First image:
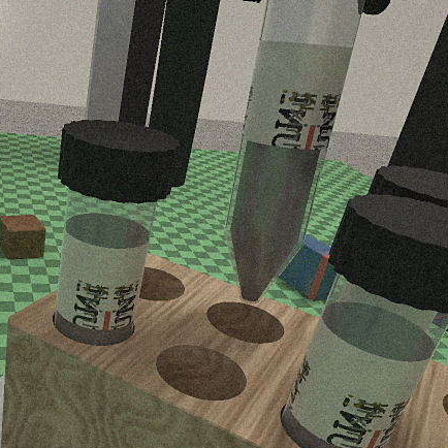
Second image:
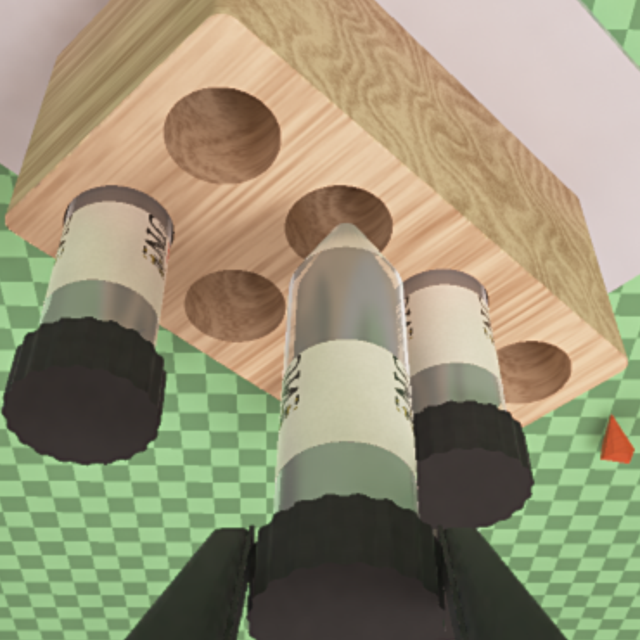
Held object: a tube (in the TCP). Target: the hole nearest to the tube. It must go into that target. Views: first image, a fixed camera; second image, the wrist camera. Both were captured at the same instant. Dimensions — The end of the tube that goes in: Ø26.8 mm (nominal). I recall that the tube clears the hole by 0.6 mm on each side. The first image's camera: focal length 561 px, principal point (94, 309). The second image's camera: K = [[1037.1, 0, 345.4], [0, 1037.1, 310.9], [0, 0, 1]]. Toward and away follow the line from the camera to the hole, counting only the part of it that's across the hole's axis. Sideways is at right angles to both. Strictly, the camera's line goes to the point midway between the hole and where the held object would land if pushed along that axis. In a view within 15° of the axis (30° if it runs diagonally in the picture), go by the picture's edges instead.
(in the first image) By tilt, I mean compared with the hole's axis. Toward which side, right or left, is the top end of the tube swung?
left
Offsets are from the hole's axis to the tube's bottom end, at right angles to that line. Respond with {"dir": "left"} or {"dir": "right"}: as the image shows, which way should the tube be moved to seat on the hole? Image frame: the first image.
{"dir": "right"}
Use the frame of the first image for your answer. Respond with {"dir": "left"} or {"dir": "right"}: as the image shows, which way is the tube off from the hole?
{"dir": "left"}
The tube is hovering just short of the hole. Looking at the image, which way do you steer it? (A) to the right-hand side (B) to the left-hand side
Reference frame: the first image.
A
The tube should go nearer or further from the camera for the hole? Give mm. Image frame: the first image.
Nearer, 4.1 mm.
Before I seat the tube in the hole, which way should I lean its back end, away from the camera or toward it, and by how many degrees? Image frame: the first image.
Toward the camera, by 3.4 degrees.
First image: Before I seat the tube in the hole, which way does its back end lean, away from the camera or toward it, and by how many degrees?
Away from the camera, by 3.4 degrees.
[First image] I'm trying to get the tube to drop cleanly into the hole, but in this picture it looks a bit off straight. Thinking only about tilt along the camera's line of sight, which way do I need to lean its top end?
Toward the camera
